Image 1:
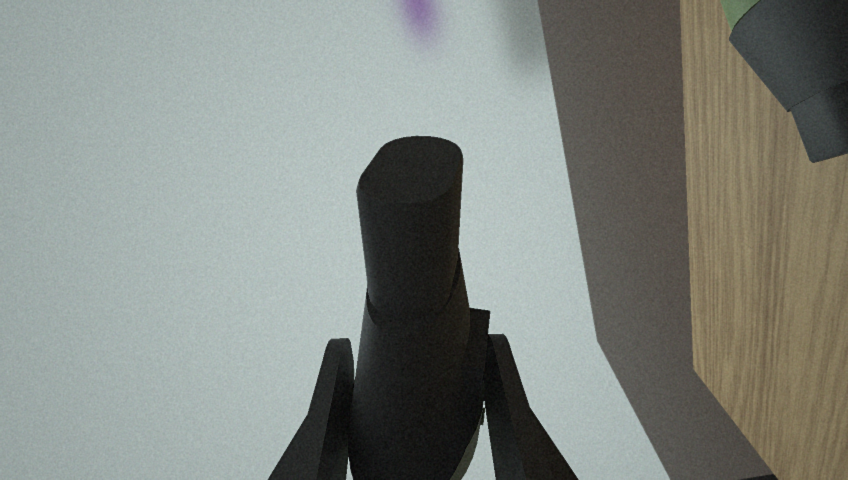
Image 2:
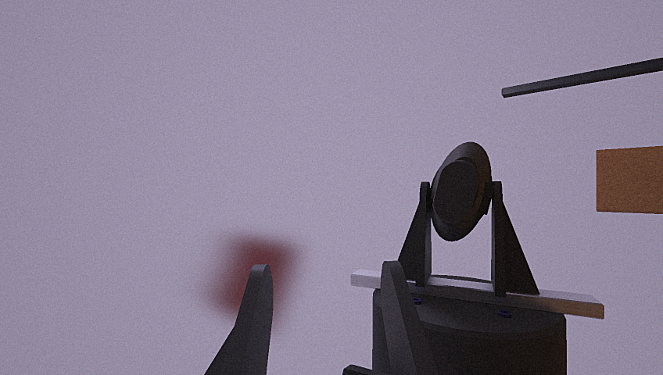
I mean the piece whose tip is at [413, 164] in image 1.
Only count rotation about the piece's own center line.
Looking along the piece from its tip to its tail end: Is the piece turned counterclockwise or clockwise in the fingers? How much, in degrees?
clockwise, 13 degrees
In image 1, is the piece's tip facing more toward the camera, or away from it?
toward
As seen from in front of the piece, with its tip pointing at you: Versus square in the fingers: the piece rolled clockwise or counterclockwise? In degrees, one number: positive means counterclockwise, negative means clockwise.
-13
